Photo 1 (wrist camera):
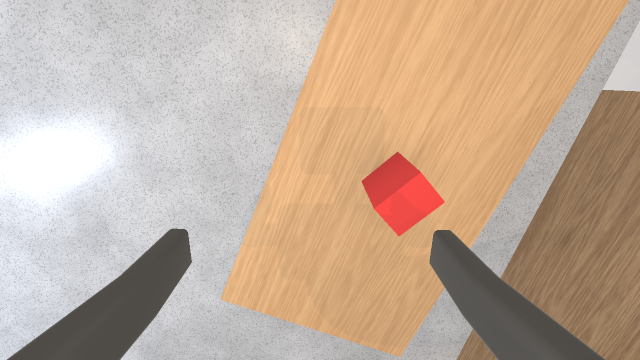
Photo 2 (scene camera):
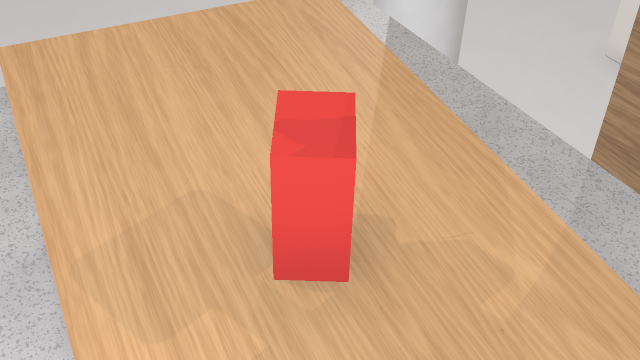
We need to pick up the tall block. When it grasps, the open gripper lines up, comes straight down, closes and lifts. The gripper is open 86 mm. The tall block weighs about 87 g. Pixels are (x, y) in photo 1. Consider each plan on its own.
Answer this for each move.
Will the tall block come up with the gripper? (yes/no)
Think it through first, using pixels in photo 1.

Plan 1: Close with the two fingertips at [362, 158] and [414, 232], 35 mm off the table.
Way in: clear.
The fingers overlap it by 32 mm from their tips.
Width at the pads: 32 mm
Once gripped, the pads press on it about 5° from head-on.
Weight: about 87 g
Center of mass: [398, 190], 10 mm horizontally from the middle of where it's gripped
The pads can hold that.
Answer: yes

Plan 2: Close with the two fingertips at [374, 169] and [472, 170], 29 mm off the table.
Way in: clear.
The fingers overlap it by 38 mm from their tips.
They meet a corner or a slope.
That's too steep for friction to hold.
Answer: no

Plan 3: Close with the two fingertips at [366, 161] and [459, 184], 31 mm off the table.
Way in: clear.
The fingers overlap it by 36 mm from their tips.
They meet a corner or a slope.
That's too steep for friction to hold.
Answer: no

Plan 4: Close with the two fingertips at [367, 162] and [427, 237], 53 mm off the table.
Way in: clear.
The fingers overlap it by 14 mm from their tips.
Width at the pads: 32 mm
Once gripped, the pads press on it head-on.
Weight: about 87 g
Center of mass: [398, 190], 5 mm horizontally from the middle of where it's gripped
The pads can hold that.
Answer: yes

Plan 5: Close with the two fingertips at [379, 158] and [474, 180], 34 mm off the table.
Way in: clear.
The fingers overlap it by 33 mm from their tips.
They meet a corner or a slope.
That's too steep for friction to hold.
Answer: no

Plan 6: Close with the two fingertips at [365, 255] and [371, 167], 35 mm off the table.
Way in: clear.
The fingers overlap it by 33 mm from their tips.
They meet a corner or a slope.
That's too steep for friction to hold.
Answer: no

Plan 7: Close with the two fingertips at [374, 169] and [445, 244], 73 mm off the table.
Way in: clear.
Between the pads: nothing. They close 6 mm short of it.
Answer: no

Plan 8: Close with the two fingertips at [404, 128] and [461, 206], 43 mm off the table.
Way in: clear.
Between the pads: nothing. They close 4 mm to the side of it.
Answer: no
